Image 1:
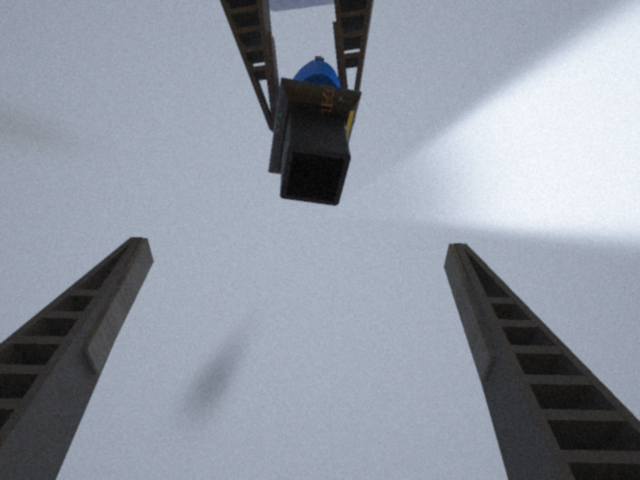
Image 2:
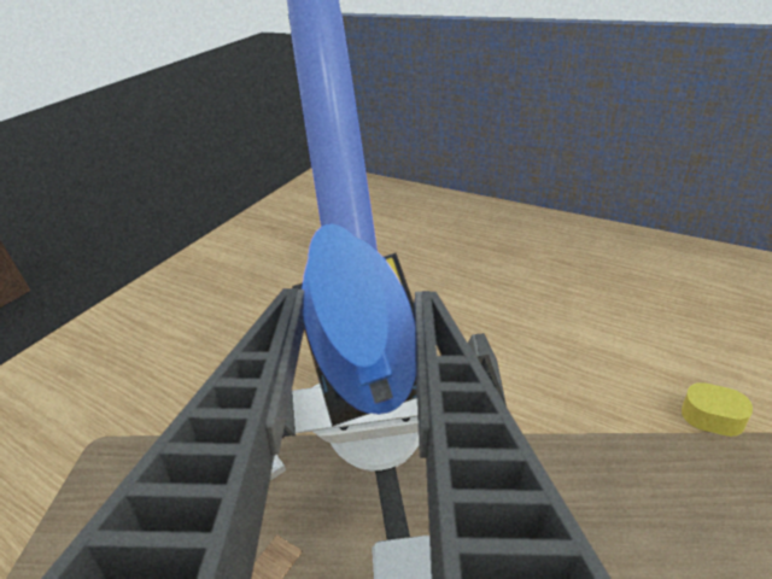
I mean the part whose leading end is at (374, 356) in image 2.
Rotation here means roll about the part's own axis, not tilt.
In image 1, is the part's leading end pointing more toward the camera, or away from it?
Toward

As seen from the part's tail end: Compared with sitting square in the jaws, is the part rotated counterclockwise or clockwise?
Counterclockwise

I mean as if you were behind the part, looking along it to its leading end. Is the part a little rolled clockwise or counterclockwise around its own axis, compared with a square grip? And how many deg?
Counterclockwise, 19°

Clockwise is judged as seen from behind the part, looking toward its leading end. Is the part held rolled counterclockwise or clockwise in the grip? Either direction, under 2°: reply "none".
Counterclockwise

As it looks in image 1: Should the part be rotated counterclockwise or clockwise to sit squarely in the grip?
Counterclockwise
